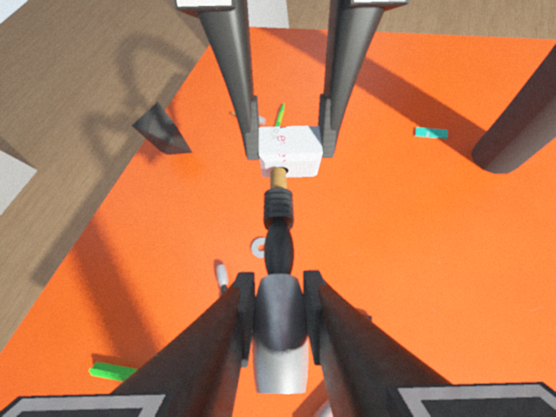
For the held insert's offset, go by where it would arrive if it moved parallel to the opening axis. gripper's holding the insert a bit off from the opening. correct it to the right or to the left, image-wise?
to the right
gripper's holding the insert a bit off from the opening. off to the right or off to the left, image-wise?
to the left
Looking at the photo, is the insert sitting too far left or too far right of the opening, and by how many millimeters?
Too far left, 1.1 mm
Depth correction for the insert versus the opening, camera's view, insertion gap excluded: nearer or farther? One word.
farther
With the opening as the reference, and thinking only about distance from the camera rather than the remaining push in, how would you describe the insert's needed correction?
Further from the camera
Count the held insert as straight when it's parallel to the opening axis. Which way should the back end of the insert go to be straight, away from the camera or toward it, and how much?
Away from the camera, 12 degrees.
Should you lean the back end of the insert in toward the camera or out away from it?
away
